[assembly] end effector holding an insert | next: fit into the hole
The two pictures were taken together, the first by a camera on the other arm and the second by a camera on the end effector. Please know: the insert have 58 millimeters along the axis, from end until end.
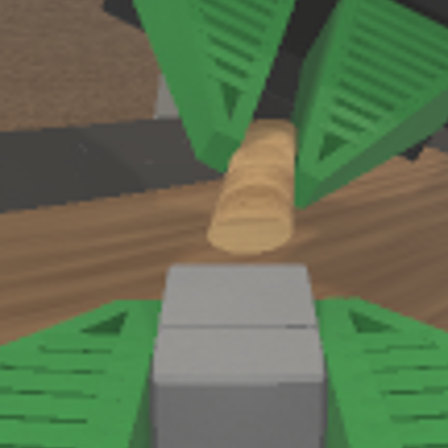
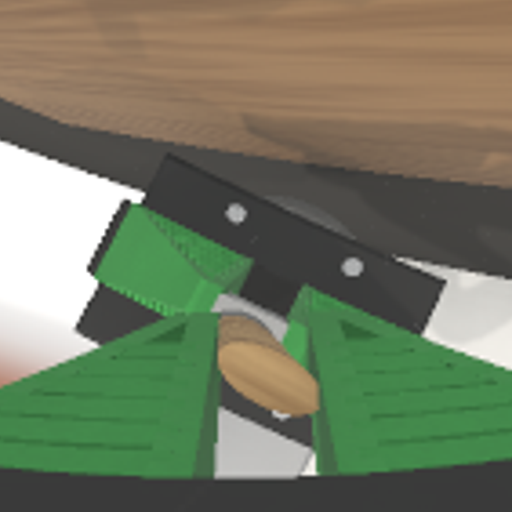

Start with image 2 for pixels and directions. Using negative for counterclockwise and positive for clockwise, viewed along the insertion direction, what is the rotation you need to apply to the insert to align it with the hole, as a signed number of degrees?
-4°
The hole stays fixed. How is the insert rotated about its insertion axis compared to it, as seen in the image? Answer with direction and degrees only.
clockwise 4 degrees
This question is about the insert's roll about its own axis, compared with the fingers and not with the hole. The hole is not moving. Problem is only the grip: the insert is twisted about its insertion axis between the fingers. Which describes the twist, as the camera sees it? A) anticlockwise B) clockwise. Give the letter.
B
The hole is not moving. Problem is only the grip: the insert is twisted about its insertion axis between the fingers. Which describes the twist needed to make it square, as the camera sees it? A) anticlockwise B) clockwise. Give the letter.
A
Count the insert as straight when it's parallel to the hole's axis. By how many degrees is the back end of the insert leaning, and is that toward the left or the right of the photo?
4°, toward the right.
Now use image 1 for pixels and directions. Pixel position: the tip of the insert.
(249, 234)
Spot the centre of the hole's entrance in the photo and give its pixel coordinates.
(238, 303)
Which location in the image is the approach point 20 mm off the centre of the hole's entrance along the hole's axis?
(237, 237)
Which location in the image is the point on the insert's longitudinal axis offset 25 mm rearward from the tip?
(259, 181)
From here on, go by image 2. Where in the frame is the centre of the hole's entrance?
(244, 329)
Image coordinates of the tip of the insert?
(248, 336)
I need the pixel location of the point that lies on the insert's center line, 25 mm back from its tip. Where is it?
(255, 349)
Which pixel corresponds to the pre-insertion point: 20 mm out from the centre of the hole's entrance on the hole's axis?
(238, 335)
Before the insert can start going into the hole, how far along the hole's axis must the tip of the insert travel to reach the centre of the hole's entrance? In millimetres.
23 mm
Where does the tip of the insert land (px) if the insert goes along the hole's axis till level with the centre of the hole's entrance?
(253, 329)
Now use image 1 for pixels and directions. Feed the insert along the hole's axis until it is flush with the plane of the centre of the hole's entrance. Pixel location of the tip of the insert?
(253, 309)
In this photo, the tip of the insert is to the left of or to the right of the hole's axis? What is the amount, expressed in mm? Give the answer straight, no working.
2 mm right
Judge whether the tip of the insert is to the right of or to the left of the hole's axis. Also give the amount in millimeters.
2 mm right
